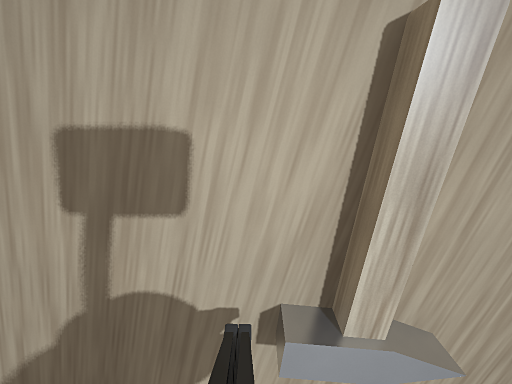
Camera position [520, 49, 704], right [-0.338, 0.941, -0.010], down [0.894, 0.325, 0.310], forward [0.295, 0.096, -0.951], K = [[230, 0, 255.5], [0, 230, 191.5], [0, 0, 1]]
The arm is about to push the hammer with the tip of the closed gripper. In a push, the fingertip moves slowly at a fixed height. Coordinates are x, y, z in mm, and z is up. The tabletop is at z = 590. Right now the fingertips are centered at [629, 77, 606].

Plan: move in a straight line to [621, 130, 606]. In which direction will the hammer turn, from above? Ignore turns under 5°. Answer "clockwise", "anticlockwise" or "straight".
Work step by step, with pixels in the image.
The push goes from [238, 328] to [330, 344].
In the image, it goes mostly right.
The center of mass is at [351, 332]. Projected to the push's height, it's at [353, 337].
The push's line passes below the center of mass.
Pushing right, below the center of mass, turns it counterclockwise.
Answer: anticlockwise

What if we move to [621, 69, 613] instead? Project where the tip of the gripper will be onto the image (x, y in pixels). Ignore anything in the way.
[227, 327]
